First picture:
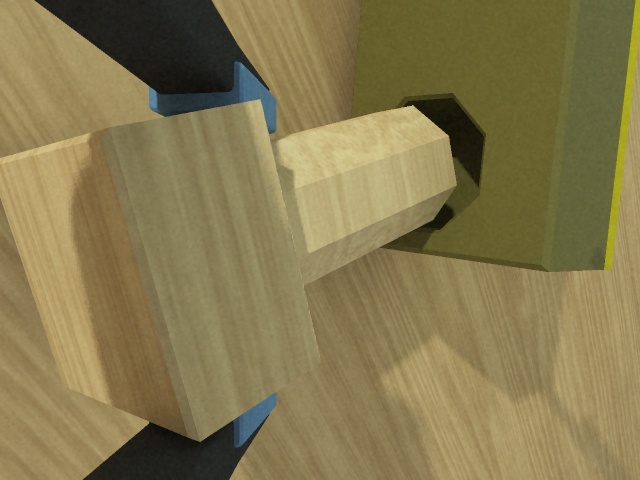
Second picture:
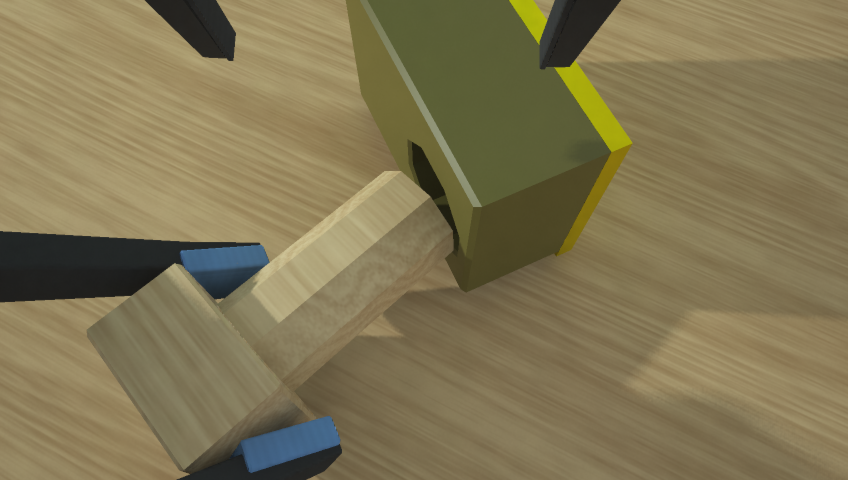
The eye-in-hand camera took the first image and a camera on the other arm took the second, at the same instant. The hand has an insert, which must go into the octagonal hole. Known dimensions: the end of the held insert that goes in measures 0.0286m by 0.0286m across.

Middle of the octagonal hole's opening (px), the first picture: (421, 163)
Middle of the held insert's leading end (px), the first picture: (403, 166)
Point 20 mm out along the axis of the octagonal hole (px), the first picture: (372, 153)
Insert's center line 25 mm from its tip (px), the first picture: (339, 190)
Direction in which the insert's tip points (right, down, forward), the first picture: [0.67, -0.30, 0.68]
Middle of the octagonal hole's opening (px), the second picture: (432, 198)
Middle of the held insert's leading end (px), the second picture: (419, 210)
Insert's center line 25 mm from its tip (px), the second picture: (354, 264)
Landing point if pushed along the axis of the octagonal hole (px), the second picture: (434, 204)
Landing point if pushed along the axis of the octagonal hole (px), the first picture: (414, 168)
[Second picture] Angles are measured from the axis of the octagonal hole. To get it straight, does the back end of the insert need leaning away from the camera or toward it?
Away from the camera
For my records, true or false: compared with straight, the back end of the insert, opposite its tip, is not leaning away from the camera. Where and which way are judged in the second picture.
True
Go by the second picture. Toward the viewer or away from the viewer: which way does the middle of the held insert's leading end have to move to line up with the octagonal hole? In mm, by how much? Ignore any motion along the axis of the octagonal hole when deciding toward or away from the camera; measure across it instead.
1.2 mm toward
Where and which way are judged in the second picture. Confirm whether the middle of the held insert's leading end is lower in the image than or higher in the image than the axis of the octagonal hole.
Lower
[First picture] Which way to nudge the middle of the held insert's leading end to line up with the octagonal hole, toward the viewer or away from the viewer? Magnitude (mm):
1.7 mm toward
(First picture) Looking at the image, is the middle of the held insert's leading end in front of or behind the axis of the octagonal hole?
Behind
